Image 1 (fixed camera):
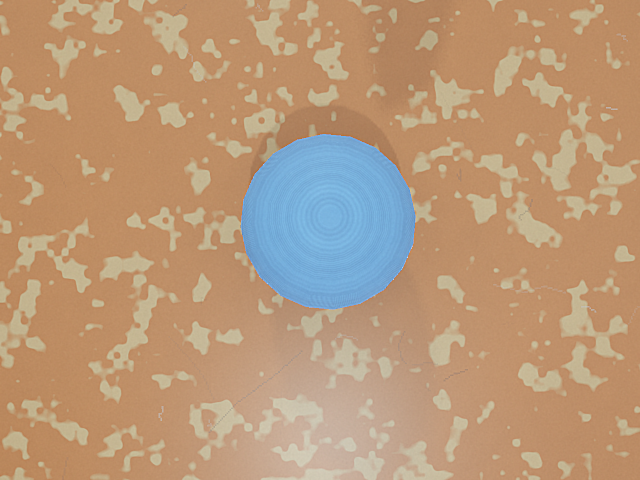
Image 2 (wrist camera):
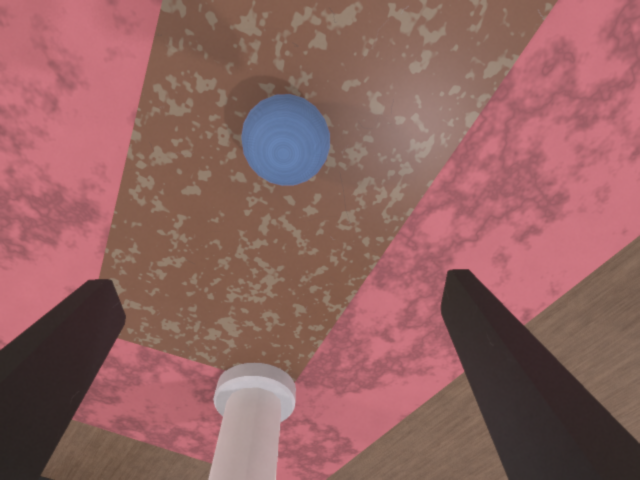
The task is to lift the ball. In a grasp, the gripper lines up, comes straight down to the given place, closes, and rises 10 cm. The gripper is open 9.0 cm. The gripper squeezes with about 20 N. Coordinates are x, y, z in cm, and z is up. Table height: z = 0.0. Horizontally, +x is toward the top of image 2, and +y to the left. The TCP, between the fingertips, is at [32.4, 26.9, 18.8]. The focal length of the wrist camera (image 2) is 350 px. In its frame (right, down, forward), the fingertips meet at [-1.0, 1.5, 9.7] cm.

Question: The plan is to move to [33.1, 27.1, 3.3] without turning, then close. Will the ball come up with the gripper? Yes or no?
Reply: Yes

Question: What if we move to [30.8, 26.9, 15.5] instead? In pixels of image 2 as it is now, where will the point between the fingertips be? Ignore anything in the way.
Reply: [290, 272]

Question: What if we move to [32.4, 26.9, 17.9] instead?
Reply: [284, 275]

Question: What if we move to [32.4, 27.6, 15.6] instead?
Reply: [268, 236]
